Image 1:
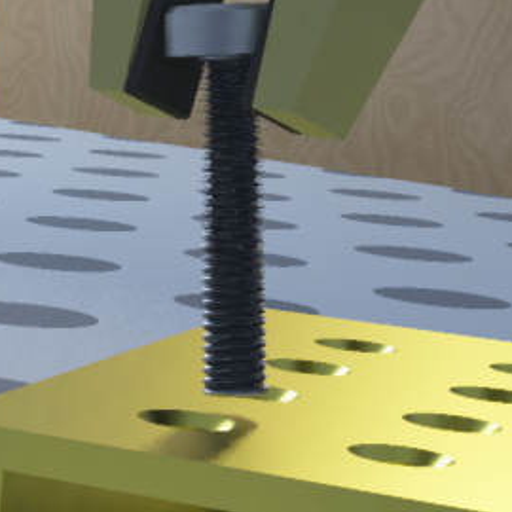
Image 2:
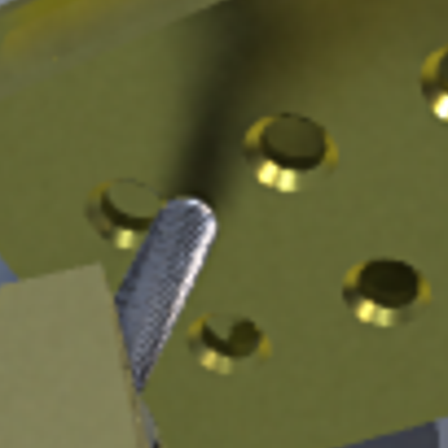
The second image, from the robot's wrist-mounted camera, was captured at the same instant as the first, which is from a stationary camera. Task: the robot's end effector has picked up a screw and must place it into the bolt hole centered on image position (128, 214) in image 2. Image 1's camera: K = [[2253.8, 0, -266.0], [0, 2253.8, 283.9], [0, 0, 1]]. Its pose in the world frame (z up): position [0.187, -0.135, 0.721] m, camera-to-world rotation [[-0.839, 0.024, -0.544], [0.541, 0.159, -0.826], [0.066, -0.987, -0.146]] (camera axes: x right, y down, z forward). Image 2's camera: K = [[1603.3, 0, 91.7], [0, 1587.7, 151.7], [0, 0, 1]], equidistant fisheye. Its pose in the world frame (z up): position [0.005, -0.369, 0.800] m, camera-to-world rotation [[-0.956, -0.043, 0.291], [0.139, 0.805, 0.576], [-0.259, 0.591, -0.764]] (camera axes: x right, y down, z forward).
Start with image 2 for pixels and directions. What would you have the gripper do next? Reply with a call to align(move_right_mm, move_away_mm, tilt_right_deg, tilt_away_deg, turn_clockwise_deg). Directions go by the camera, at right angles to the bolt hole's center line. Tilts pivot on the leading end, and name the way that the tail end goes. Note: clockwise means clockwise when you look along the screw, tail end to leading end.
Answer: align(-5.7, 3.3, 5, 5, 0)
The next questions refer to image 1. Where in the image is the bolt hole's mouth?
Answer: (187, 419)
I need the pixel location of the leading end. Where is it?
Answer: (235, 393)
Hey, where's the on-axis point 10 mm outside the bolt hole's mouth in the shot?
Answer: (198, 307)
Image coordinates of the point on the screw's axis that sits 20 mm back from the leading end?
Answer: (232, 169)
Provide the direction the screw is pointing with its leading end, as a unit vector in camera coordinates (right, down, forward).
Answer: [0.03, 1.00, 0.08]
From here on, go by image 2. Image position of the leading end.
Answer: (188, 222)
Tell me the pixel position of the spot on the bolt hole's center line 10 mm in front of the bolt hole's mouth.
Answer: (102, 281)
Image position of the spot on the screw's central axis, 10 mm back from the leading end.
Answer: (158, 281)
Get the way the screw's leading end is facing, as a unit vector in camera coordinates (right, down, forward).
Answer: [0.32, -0.50, 0.81]
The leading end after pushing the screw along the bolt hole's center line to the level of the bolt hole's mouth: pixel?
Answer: (192, 211)
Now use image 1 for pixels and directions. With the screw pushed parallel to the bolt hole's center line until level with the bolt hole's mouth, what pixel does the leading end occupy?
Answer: (233, 413)
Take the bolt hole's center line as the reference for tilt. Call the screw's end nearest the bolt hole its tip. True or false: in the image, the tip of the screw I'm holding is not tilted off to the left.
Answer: True
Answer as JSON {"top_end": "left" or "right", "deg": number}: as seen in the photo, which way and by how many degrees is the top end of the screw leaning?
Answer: {"top_end": "left", "deg": 6.2}
